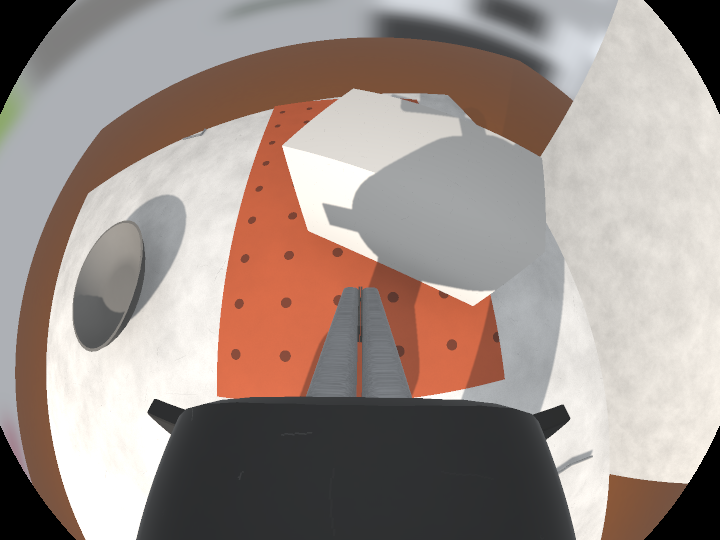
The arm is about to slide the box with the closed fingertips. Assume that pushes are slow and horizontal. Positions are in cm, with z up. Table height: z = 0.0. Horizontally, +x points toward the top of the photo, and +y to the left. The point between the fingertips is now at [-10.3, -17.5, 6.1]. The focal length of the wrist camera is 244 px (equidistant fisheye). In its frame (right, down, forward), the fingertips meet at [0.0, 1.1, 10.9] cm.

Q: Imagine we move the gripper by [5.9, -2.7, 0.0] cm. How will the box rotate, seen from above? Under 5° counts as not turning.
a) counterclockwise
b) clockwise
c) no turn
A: c

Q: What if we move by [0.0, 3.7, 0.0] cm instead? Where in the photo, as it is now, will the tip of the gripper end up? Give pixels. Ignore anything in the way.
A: [281, 293]

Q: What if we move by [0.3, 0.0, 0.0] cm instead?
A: [360, 288]

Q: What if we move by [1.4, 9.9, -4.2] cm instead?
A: [219, 291]

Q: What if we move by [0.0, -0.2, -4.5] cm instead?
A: [362, 317]

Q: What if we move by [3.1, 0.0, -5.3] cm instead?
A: [360, 275]
